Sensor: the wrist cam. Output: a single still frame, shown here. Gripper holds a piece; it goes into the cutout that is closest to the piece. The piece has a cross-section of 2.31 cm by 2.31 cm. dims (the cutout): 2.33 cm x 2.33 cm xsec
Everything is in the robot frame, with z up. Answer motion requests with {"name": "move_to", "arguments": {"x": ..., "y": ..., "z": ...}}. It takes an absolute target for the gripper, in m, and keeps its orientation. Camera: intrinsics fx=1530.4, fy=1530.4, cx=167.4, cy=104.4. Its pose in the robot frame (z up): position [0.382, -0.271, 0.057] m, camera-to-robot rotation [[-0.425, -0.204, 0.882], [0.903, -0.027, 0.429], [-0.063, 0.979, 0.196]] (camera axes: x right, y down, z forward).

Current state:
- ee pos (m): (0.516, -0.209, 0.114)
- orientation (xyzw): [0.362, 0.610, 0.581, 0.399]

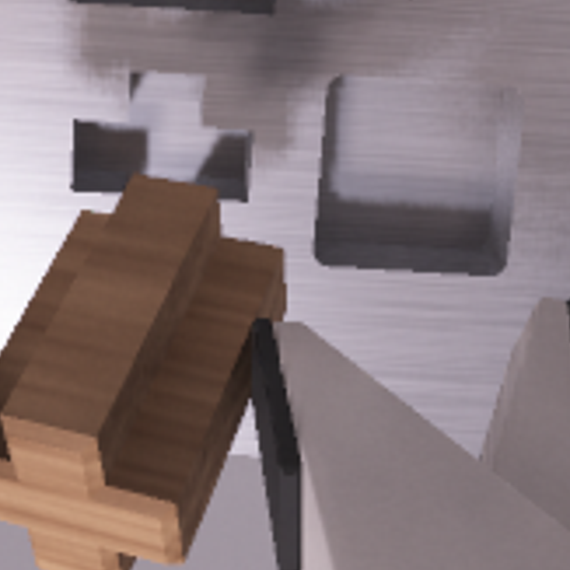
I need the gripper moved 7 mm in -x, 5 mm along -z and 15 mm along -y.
{"name": "move_to", "arguments": {"x": 0.509, "y": -0.224, "z": 0.109}}
